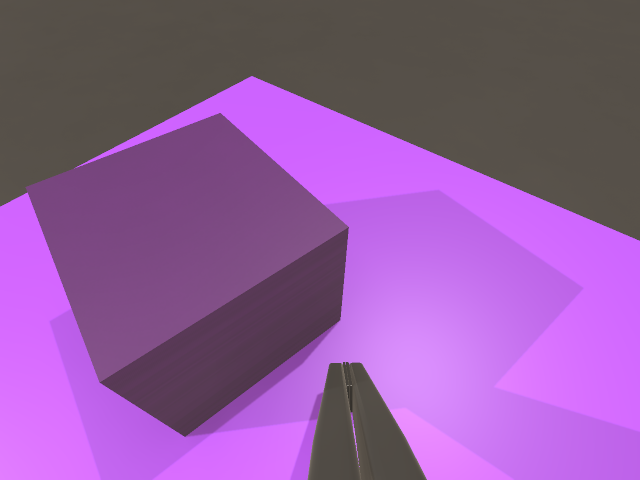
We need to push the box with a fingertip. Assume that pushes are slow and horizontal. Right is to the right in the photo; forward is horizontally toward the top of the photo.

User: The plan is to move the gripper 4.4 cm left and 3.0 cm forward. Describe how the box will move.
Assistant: It slides along with almost no turn.

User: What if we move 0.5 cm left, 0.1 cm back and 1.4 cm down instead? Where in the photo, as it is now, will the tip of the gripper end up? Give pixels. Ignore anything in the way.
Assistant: [332, 386]

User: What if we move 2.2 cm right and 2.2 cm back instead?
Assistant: [408, 435]
